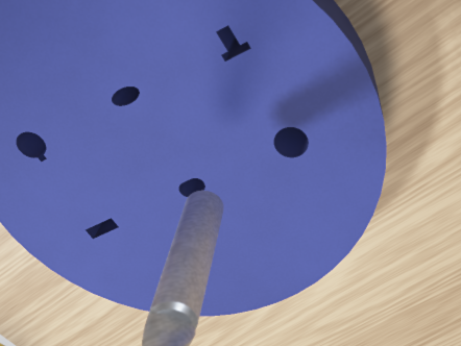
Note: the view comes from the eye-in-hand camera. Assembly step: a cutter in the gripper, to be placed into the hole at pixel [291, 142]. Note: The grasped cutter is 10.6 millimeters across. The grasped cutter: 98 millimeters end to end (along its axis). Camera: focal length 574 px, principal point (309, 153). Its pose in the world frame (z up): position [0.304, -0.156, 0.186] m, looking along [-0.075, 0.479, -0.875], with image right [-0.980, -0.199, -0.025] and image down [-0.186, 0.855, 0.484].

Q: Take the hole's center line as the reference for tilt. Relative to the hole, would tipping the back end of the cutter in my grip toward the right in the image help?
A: No
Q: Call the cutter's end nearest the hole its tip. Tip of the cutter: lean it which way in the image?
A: Right
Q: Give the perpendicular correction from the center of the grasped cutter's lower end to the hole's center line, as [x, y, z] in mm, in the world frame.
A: [-21.0, -8.8, 0.0]
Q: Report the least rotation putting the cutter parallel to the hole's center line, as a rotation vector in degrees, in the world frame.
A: [0, 2, 0]
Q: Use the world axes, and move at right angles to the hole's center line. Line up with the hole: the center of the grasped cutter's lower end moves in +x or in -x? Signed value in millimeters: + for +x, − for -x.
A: -21.0
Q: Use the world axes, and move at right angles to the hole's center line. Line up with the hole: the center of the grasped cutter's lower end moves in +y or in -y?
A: -y
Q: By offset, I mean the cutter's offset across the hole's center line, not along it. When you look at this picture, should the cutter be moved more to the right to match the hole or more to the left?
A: right
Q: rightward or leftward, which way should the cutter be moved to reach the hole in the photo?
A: rightward
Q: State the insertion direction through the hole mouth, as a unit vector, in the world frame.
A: [0.00, 0.00, -1.00]
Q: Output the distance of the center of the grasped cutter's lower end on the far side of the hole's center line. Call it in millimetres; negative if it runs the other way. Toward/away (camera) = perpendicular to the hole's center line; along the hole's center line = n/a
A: +9.6
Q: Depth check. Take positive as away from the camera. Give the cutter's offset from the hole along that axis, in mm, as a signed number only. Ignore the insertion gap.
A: +9.6
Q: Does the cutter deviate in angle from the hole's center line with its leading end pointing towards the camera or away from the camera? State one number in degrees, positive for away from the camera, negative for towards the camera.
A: 0
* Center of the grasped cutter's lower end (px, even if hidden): (205, 204)
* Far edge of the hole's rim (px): (287, 157)
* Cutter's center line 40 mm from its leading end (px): (176, 309)
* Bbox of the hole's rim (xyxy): [273, 127, 308, 157]
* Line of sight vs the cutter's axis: 36 degrees
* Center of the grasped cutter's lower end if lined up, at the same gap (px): (285, 191)
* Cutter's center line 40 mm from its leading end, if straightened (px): (171, 308)
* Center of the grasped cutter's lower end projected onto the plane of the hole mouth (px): (221, 154)
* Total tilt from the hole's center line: 2 degrees
